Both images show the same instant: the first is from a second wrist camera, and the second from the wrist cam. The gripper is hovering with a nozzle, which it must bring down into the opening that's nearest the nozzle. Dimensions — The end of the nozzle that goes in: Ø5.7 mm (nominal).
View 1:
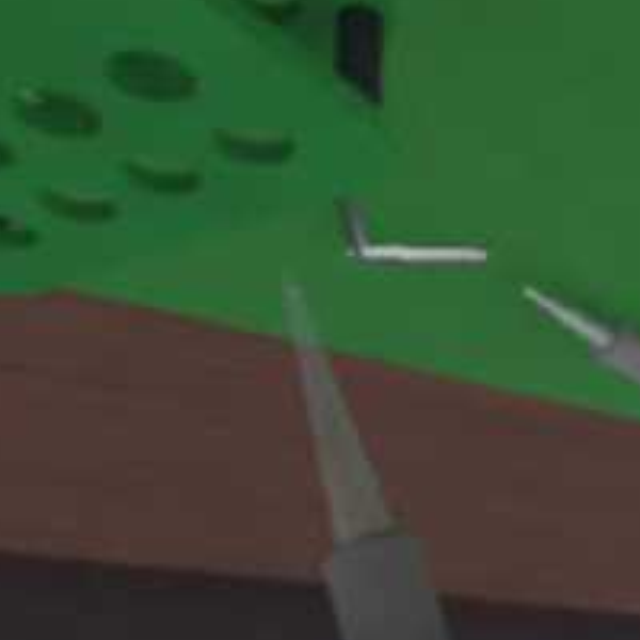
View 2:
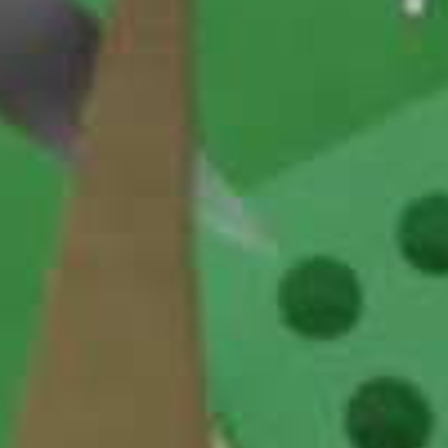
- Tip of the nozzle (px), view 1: (286, 273)
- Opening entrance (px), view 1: (252, 143)
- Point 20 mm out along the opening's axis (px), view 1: (242, 329)
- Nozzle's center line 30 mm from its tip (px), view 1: (369, 550)
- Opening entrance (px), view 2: (320, 298)
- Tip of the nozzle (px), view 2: (275, 254)
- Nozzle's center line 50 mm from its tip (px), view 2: (25, 48)
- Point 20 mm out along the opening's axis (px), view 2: (321, 233)
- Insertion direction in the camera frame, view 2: [0.00, 0.46, 0.89]
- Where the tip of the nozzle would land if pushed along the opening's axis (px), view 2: (277, 298)
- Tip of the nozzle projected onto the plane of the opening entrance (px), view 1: (292, 143)

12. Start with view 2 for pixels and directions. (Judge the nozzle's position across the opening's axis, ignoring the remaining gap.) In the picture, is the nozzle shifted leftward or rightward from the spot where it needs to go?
It's shifted leftward.

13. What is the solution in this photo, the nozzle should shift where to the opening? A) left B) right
B

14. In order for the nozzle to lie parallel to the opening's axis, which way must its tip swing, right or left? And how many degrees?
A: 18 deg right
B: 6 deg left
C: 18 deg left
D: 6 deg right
C

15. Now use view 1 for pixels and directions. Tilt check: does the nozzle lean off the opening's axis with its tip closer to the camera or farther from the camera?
Farther
